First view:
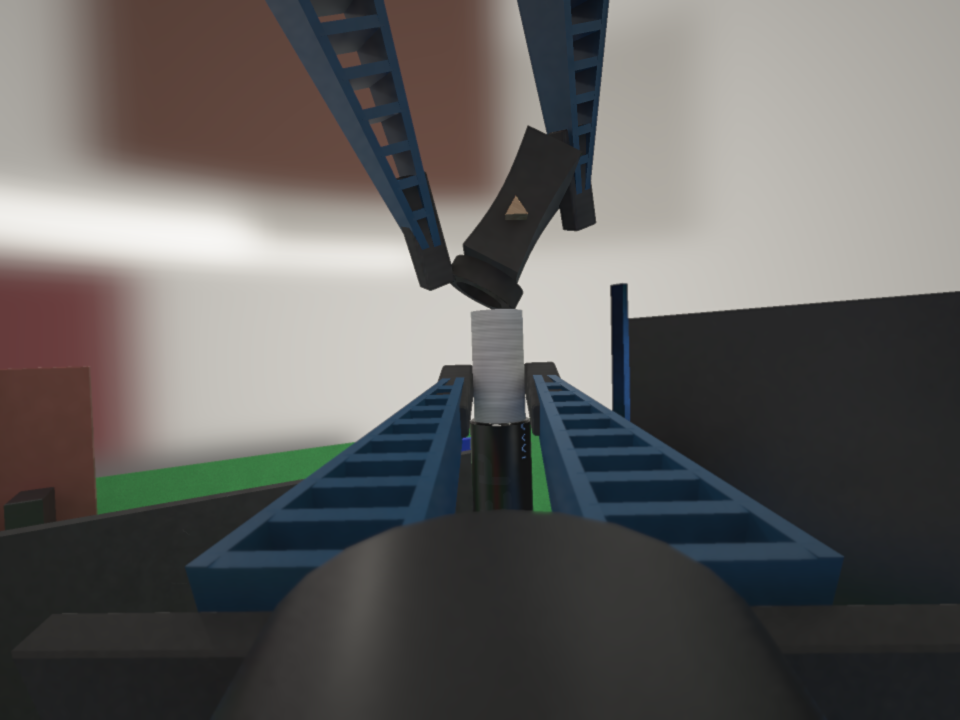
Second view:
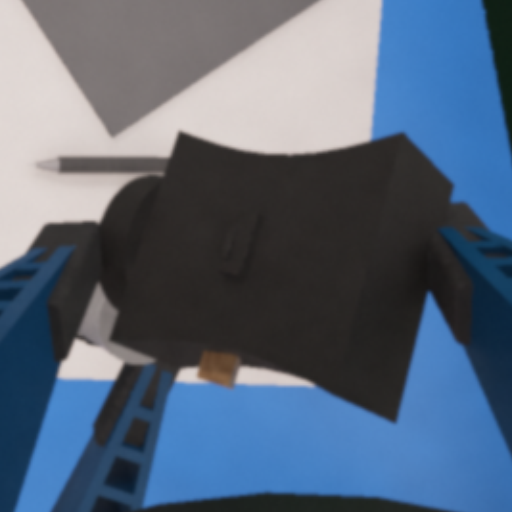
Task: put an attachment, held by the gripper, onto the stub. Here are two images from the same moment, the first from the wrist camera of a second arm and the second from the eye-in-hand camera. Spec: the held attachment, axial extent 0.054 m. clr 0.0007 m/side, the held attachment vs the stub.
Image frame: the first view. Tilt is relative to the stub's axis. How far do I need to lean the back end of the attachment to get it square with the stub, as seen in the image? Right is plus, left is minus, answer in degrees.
-30°

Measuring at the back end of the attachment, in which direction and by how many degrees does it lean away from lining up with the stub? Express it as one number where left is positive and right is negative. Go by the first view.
-30°

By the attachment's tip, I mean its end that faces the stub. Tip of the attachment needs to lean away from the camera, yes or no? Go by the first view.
Yes

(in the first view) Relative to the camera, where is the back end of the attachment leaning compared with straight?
Away from the camera

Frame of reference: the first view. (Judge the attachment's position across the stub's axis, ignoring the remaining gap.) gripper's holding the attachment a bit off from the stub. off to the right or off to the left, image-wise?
to the left

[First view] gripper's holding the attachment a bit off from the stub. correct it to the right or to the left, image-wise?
to the right

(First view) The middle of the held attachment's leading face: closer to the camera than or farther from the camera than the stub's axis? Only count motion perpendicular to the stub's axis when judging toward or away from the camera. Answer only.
farther

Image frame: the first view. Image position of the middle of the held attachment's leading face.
x=478, y=295

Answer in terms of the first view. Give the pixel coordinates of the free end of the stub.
x=496, y=311

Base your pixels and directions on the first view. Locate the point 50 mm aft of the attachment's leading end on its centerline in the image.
x=541, y=179

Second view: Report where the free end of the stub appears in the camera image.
x=140, y=321

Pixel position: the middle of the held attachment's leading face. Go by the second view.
x=148, y=247

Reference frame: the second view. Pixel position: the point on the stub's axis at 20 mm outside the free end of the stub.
x=168, y=334

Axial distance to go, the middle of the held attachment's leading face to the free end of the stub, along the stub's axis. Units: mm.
7 mm

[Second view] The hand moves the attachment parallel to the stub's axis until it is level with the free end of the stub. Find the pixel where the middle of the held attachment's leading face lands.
x=139, y=246

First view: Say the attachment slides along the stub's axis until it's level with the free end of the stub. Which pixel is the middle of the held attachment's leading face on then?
x=479, y=314
